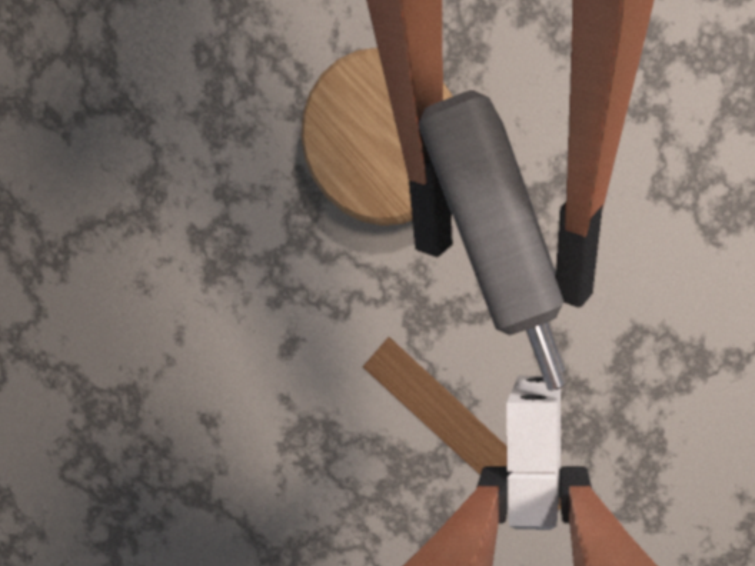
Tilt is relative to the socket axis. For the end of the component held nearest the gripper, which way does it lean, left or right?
left

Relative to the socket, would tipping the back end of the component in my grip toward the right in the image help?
Yes

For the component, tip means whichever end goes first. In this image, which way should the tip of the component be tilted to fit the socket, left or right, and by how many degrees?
Left, 19.9 degrees

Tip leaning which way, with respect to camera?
Toward the camera.

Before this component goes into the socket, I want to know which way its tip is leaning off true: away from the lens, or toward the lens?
Toward the lens

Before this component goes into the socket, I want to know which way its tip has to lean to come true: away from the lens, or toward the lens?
Away from the lens

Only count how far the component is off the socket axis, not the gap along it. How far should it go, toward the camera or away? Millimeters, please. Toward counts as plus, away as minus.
-5 mm

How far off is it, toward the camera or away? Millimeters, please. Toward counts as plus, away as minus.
+5 mm

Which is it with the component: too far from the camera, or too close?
Too close to the camera, 5 mm.

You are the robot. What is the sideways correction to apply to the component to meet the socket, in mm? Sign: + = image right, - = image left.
-5 mm

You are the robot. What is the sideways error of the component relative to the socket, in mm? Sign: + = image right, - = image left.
+5 mm

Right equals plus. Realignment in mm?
-5 mm
